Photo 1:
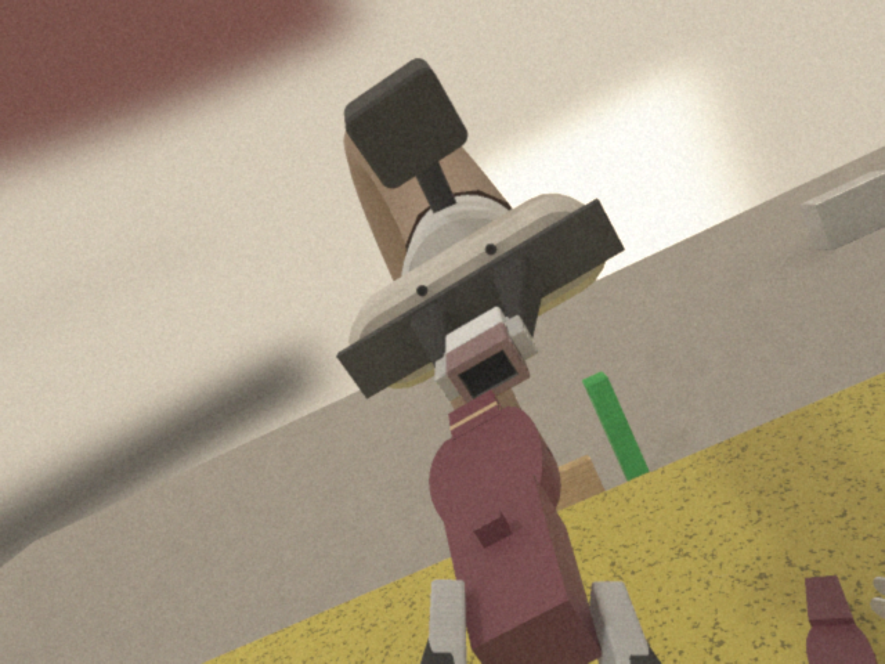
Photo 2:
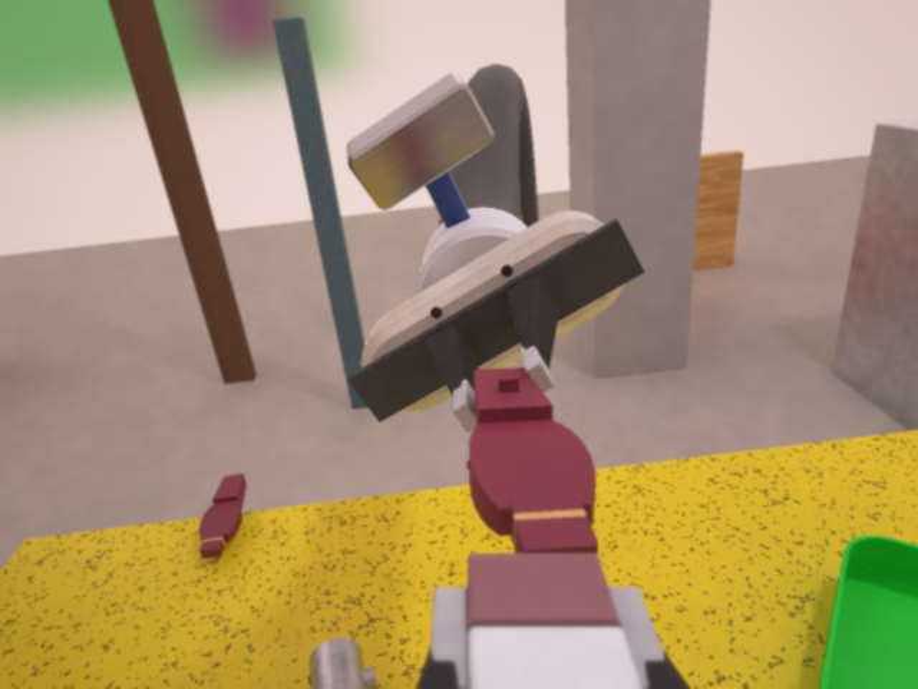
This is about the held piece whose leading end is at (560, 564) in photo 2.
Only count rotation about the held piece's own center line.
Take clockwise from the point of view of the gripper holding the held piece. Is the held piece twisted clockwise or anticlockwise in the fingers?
anticlockwise
